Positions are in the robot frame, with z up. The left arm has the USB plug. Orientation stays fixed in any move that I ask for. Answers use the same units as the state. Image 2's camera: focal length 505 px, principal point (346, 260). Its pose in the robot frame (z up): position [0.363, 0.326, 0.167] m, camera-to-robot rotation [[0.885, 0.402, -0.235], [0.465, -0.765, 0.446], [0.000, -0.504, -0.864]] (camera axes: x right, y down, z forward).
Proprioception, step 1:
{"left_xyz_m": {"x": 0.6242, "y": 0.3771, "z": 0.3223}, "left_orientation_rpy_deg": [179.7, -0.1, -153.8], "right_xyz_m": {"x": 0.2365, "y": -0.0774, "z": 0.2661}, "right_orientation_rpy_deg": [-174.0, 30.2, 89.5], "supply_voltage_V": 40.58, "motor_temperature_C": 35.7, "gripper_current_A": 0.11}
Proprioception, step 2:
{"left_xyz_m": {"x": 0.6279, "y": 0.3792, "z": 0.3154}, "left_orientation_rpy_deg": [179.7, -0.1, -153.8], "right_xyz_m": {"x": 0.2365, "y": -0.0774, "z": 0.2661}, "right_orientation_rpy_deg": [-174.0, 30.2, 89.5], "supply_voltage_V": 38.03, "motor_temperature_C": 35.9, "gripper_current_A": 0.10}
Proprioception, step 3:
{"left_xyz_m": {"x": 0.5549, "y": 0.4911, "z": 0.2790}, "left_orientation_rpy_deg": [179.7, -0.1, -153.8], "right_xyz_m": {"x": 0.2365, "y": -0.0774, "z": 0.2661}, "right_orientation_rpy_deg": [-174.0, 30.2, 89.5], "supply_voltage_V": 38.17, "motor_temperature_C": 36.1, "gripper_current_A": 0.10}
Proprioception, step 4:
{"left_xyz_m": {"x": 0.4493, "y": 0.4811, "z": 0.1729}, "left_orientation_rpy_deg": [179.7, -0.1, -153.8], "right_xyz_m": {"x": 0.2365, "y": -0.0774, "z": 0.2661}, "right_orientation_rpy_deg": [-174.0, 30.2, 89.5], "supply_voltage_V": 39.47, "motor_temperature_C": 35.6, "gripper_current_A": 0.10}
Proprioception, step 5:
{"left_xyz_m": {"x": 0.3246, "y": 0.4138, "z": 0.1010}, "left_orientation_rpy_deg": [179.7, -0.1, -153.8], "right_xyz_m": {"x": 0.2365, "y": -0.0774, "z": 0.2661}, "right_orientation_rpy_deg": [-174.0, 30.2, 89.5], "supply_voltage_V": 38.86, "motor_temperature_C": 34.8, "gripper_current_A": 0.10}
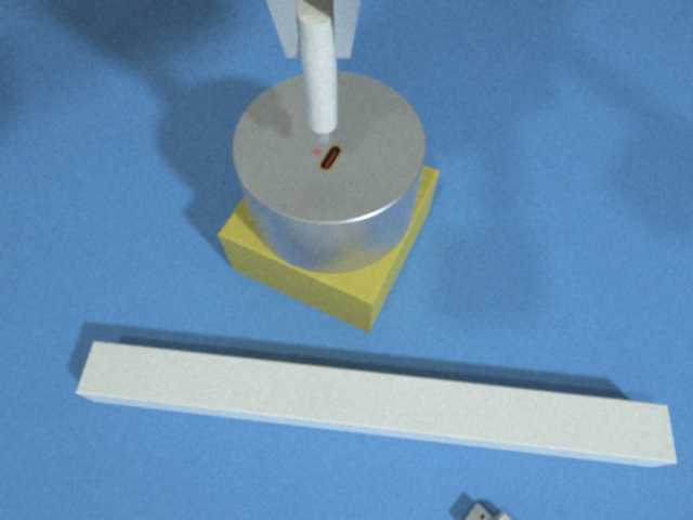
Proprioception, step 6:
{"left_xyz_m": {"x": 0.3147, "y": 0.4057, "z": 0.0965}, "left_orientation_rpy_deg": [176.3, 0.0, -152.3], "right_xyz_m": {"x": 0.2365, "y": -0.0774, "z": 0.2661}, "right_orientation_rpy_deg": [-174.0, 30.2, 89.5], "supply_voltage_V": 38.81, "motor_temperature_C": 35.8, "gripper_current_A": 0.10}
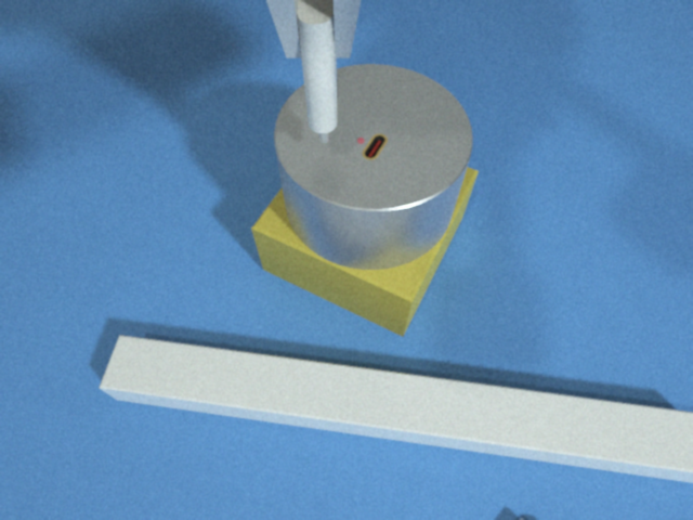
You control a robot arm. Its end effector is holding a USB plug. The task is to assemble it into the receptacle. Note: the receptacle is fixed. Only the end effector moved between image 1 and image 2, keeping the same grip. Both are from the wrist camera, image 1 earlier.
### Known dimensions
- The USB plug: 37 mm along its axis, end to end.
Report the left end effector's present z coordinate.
0.0965 m
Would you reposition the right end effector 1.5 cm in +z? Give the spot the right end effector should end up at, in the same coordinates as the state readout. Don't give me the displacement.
{"x": 0.2365, "y": -0.0774, "z": 0.2811}
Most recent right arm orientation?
[-174.0, 30.2, 89.5]
